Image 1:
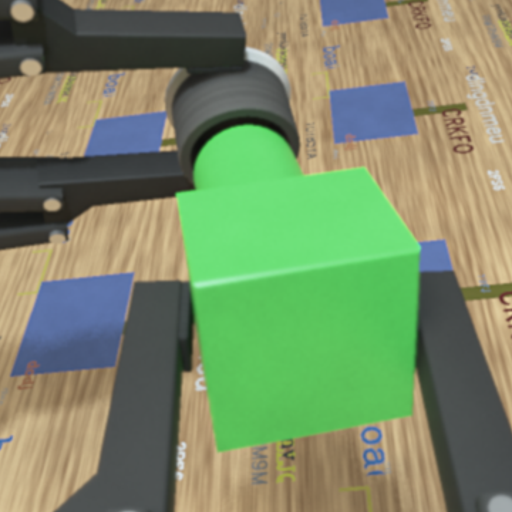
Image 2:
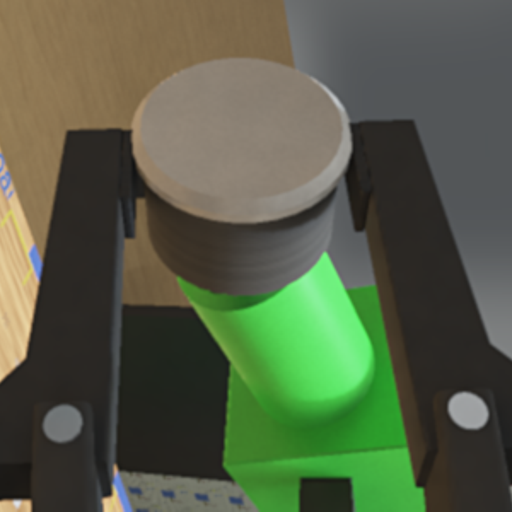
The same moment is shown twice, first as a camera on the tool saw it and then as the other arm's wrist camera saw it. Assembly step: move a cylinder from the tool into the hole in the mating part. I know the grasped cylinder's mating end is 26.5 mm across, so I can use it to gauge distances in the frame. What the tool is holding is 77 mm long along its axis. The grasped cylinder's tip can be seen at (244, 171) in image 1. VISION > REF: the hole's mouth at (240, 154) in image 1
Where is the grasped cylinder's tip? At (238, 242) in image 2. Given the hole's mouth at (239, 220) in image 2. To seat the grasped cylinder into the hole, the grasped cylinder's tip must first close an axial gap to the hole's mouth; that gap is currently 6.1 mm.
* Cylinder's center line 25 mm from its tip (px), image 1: (261, 216)
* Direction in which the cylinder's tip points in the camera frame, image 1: [-0.20, -0.50, 0.84]
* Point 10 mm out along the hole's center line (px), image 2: (238, 255)
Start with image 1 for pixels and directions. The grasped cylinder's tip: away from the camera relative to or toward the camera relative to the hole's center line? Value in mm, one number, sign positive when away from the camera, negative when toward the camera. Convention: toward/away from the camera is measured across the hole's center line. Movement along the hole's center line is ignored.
0.0
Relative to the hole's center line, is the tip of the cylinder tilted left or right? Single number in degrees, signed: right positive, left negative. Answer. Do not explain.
-3
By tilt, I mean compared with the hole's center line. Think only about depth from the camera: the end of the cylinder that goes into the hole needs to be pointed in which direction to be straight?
Toward the camera
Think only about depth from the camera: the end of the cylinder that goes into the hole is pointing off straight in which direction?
Away from the camera
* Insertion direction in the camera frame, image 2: [-0.02, -0.75, -0.66]
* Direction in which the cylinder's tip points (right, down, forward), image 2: [-0.38, -0.71, -0.60]
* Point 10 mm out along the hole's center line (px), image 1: (246, 182)
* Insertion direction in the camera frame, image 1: [-0.19, -0.78, 0.60]
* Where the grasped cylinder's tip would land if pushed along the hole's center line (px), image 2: (239, 220)
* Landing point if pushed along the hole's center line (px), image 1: (240, 154)
